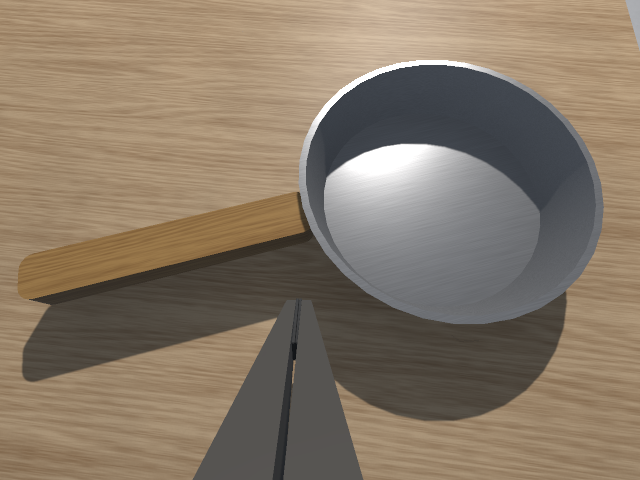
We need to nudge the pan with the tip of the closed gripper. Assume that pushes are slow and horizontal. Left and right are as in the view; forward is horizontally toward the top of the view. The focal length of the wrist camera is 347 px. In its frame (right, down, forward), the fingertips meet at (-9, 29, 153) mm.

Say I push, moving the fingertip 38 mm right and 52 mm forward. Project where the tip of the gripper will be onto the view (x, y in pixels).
(380, 199)

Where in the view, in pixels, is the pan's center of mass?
(413, 198)

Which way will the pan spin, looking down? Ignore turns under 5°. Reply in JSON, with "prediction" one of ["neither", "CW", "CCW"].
{"prediction": "CW"}

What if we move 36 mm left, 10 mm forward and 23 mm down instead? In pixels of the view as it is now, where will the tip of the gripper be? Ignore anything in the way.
(232, 295)

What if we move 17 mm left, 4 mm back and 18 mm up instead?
(251, 308)

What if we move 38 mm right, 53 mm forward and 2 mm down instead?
(378, 200)

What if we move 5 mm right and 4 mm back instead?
(310, 315)

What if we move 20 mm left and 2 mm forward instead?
(254, 301)

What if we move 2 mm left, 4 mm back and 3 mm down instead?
(294, 317)

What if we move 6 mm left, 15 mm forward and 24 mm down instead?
(291, 285)
